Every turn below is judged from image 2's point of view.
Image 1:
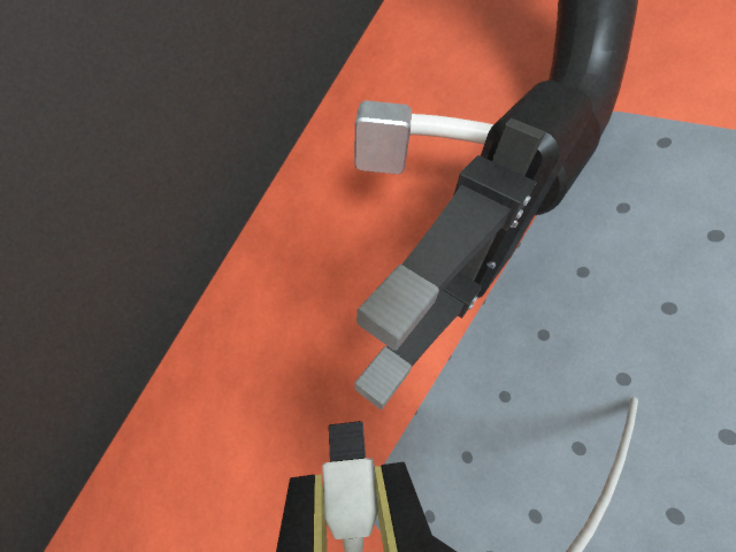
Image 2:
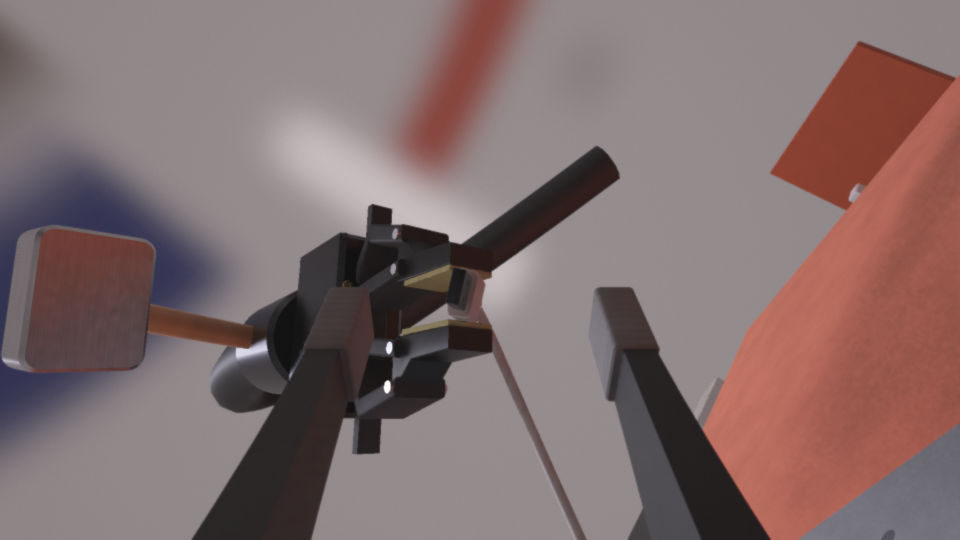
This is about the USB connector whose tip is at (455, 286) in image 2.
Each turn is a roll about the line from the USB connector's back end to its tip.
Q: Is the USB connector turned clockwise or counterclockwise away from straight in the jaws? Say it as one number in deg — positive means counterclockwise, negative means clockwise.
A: -12
